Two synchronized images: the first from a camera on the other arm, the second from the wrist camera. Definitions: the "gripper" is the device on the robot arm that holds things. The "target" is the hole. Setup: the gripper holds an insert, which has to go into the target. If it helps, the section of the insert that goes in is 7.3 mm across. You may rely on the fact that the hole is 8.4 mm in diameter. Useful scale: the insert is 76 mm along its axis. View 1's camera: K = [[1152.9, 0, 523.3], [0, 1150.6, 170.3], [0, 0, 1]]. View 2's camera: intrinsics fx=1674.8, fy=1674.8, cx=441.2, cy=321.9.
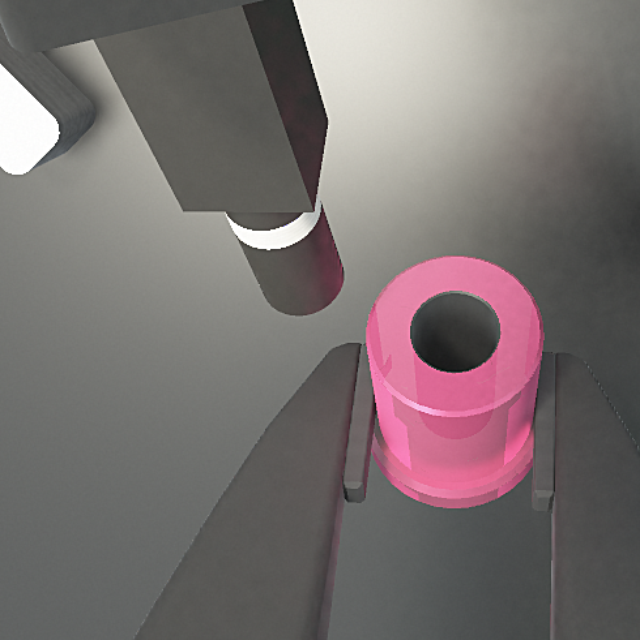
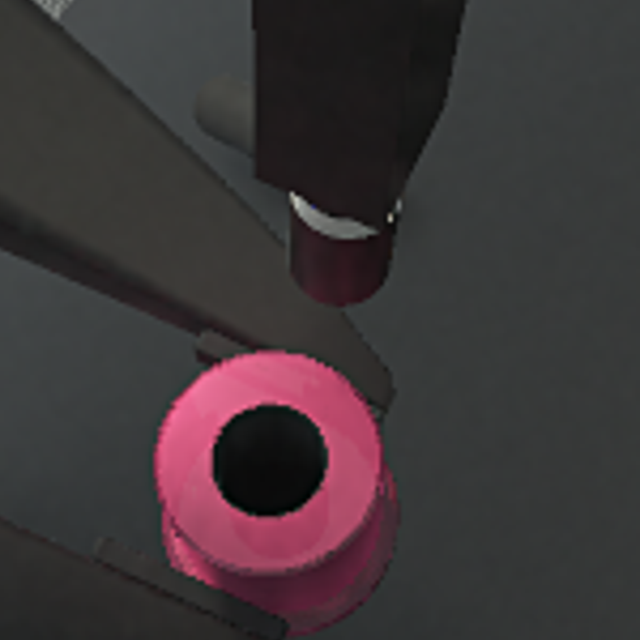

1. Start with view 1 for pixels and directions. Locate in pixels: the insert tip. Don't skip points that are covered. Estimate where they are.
(304, 281)
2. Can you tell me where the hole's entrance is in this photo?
(455, 330)
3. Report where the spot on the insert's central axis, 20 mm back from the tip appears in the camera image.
(252, 151)
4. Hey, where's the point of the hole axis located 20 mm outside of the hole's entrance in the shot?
(454, 225)
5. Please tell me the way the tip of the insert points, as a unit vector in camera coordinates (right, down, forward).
[0.04, 0.57, 0.82]
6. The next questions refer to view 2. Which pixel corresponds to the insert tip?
(339, 260)
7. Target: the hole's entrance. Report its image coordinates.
(269, 460)
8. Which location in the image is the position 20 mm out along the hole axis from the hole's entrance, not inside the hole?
(254, 387)
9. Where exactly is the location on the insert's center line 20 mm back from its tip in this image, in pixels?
(353, 126)
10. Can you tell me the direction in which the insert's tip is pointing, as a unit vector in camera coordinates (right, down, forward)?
[-0.10, 0.37, 0.92]
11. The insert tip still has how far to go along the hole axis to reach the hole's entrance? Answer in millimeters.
9.4 mm
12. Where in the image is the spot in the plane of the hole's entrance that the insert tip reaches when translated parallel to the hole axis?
(340, 302)
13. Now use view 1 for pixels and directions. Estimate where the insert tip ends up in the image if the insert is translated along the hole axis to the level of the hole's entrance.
(315, 326)
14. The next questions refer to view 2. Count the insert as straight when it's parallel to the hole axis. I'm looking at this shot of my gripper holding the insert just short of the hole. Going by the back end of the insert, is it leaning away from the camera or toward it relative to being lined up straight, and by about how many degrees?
Away from the camera, 3.6°
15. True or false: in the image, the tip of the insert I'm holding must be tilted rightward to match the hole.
True
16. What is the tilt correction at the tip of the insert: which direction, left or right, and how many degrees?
Right, 3.3°
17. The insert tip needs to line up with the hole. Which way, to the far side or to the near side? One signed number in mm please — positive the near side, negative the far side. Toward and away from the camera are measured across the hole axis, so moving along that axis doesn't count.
11.8
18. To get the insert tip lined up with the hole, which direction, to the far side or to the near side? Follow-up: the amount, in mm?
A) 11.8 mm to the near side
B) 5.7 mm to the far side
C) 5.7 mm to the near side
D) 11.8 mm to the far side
A
